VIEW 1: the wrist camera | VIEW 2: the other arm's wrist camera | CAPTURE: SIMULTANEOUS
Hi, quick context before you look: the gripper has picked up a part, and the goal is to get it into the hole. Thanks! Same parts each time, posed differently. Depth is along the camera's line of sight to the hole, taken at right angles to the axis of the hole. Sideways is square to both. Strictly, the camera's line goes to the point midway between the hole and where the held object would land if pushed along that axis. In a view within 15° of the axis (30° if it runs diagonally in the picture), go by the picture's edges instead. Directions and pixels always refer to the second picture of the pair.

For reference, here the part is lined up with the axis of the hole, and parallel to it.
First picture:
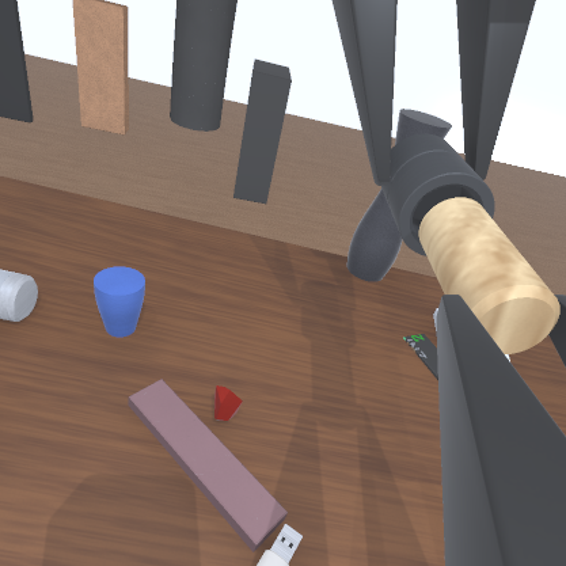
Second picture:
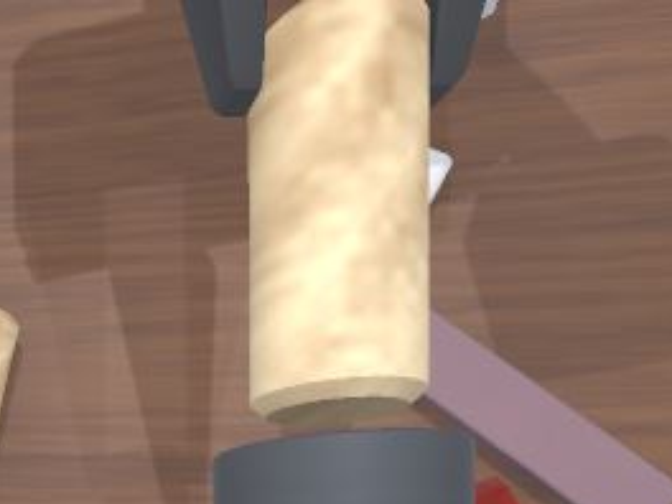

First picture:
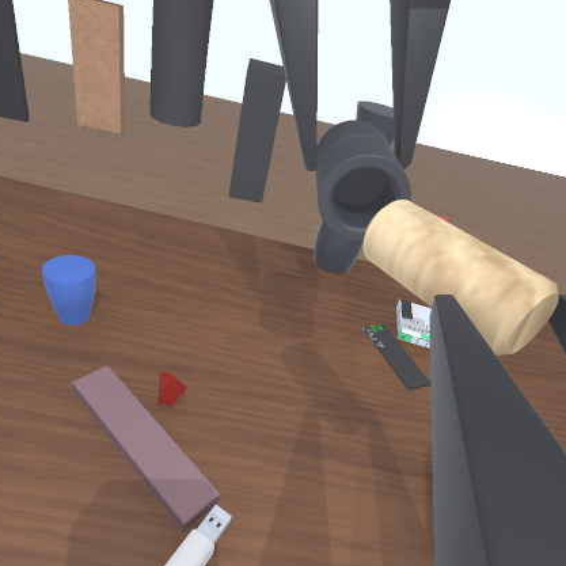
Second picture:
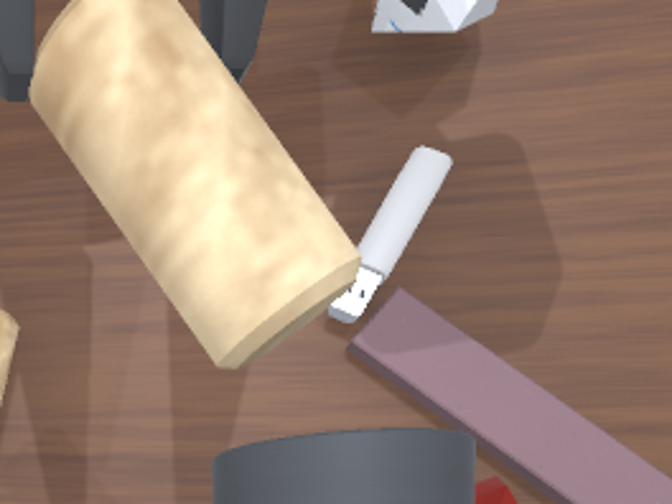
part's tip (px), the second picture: x=294, y=326
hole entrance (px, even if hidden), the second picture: x=335, y=451

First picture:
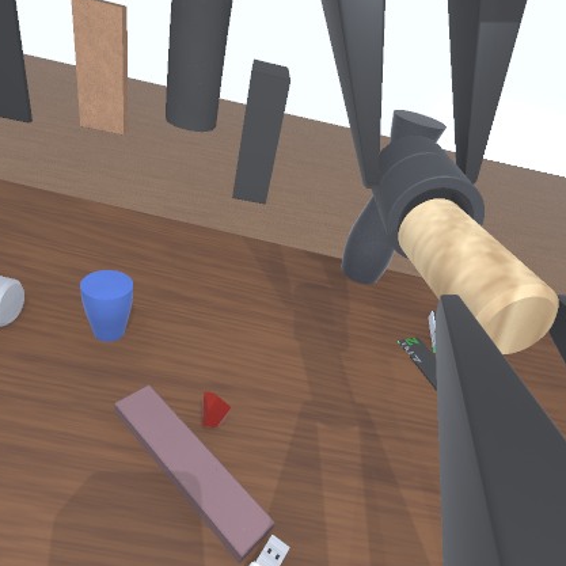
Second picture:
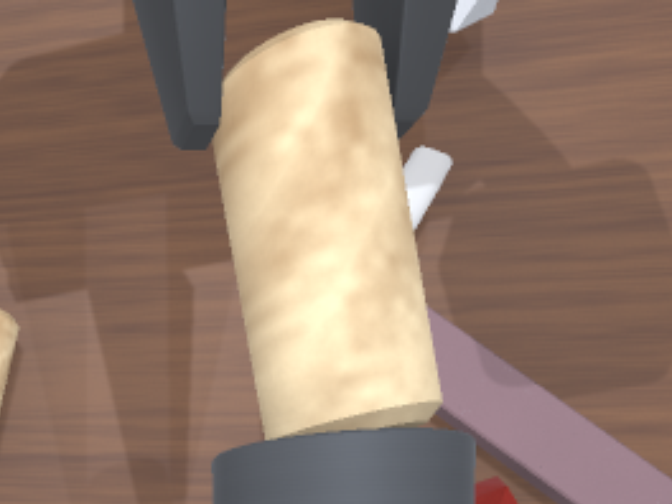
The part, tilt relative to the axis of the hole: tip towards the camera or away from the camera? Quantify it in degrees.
4.6 degrees away
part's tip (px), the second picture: x=352, y=439
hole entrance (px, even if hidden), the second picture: x=335, y=451

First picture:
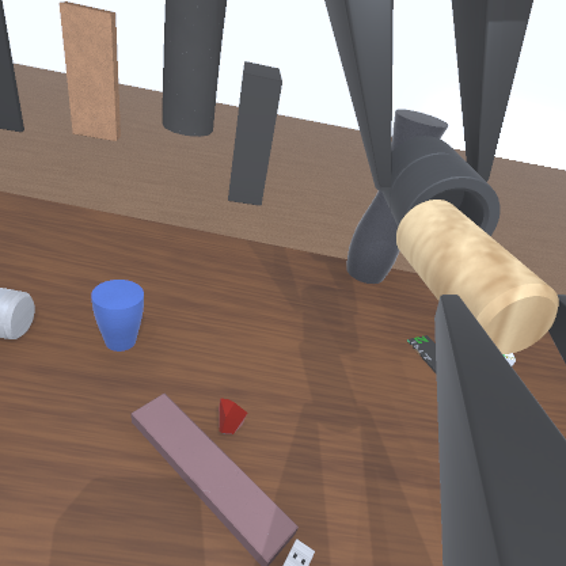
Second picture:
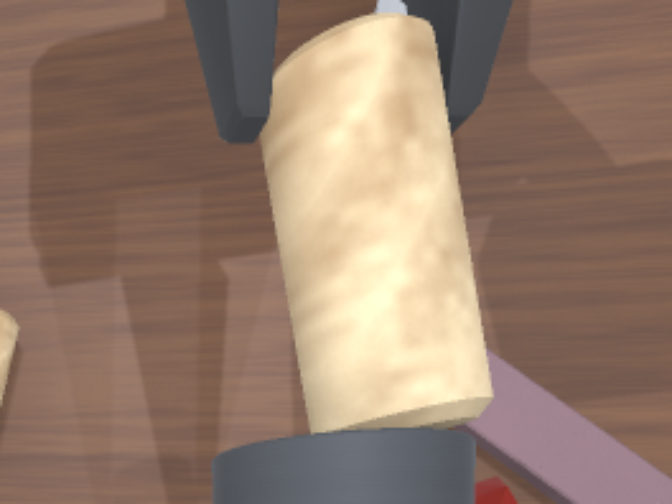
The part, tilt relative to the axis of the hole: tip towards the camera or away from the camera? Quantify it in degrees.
4.8 degrees away
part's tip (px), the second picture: x=400, y=435
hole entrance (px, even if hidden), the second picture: x=335, y=451
